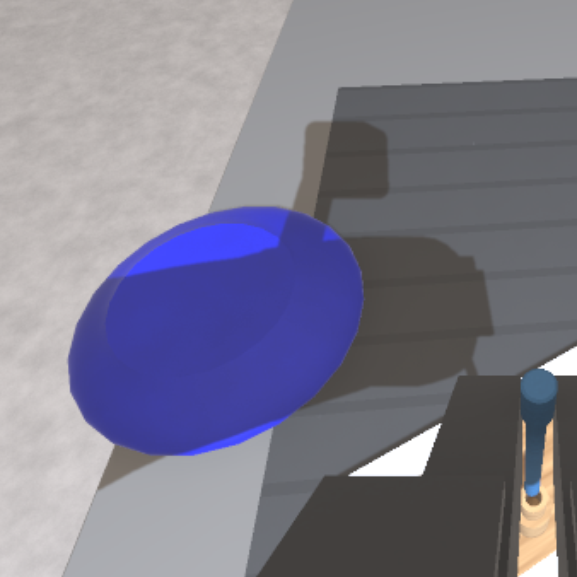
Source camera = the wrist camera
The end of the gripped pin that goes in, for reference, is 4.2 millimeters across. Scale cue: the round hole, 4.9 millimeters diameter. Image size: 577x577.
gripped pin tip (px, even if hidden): [531, 488]
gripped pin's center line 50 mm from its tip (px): [536, 422]
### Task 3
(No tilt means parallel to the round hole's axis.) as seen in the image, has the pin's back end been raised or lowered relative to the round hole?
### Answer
it's been raised.
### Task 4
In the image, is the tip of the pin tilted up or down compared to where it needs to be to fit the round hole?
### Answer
down
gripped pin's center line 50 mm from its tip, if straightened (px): [534, 438]
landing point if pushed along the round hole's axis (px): [531, 496]
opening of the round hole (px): [533, 497]
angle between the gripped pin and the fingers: 48.2°
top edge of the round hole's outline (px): [533, 488]
